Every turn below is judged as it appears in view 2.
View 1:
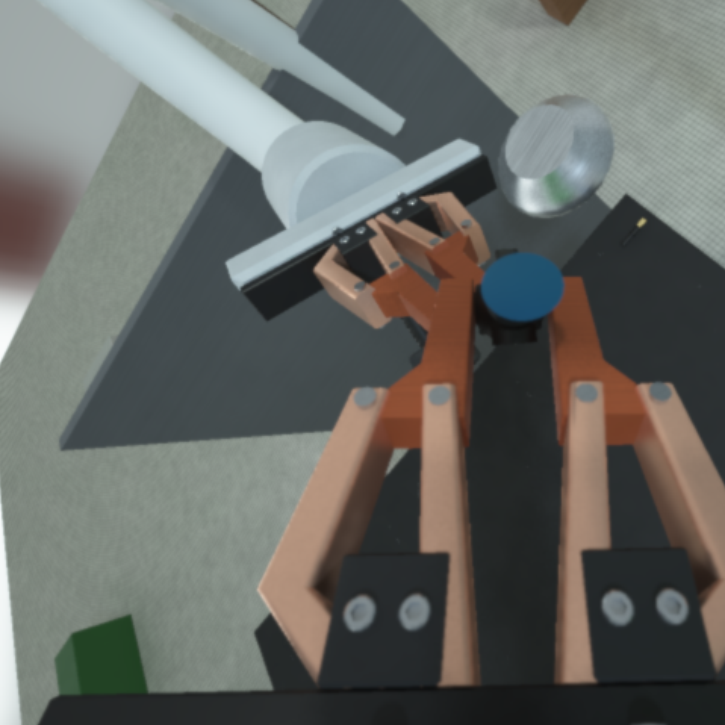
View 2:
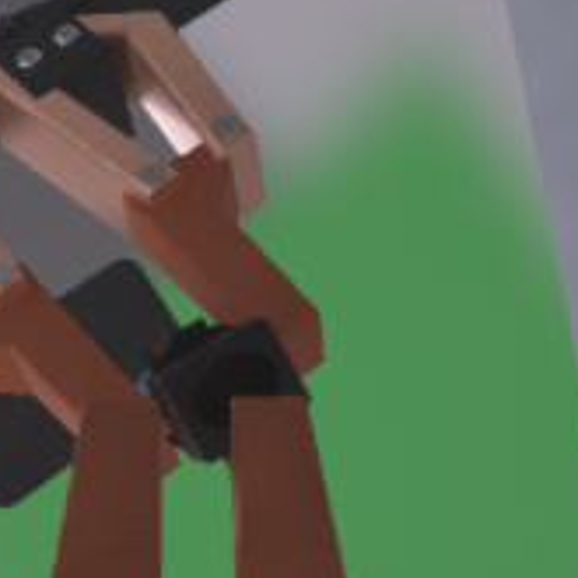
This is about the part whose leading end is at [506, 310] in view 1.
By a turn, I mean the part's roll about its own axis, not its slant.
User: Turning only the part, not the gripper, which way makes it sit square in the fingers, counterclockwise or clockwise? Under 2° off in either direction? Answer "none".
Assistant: counterclockwise
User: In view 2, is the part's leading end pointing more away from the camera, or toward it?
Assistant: toward
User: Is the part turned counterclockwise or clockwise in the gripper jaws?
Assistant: clockwise
